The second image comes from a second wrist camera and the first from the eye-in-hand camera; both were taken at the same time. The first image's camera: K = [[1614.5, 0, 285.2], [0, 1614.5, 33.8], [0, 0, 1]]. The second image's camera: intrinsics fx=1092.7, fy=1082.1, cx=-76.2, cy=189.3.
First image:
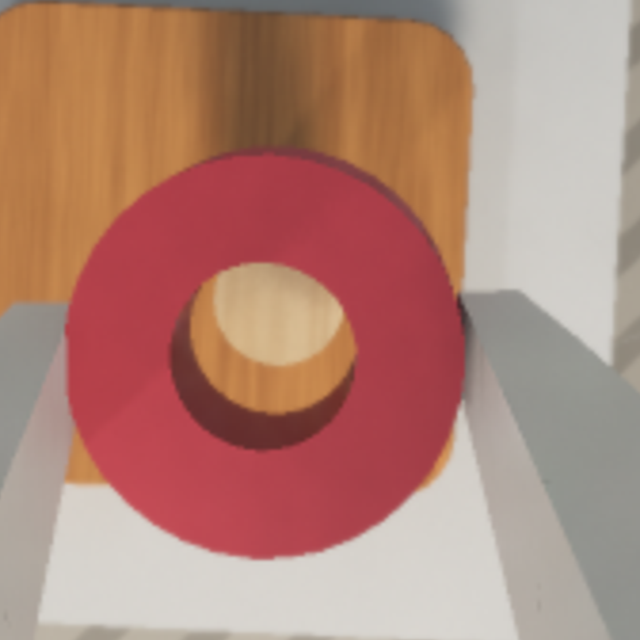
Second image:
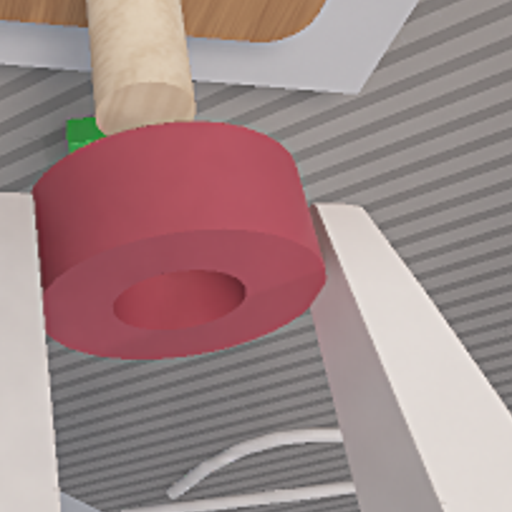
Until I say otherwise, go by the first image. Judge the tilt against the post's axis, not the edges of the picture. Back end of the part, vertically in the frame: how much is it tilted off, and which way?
2°, up
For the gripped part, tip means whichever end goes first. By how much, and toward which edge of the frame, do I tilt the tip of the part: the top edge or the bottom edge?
2° toward the top edge
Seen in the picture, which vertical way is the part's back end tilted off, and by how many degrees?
Up, 2°
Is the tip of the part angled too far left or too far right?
Too far right
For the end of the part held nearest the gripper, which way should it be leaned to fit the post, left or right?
right
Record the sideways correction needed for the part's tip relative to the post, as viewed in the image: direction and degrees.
Left, 4°
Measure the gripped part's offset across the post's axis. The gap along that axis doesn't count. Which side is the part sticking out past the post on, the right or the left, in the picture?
left
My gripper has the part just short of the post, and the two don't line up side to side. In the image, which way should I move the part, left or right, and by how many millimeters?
Right, 1 mm
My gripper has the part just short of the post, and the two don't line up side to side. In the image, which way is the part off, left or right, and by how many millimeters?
Left, 1 mm
